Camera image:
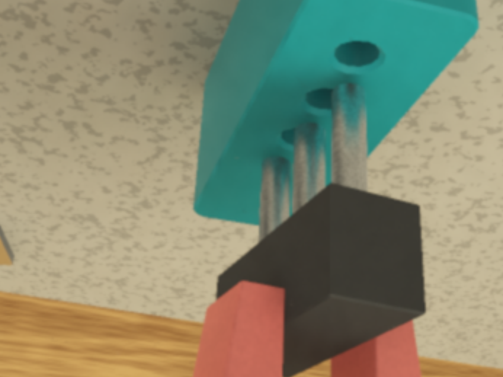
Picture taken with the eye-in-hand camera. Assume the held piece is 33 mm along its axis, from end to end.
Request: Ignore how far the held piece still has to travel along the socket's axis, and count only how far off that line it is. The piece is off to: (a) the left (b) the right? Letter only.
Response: a

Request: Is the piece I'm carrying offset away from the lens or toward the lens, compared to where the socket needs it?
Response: It's offset away from the lens.

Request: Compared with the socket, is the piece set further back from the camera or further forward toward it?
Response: Further back

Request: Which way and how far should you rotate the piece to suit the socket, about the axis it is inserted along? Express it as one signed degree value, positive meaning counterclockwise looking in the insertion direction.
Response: +7.9°

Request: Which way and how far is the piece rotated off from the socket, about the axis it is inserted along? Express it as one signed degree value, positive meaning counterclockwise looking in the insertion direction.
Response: -7.9°
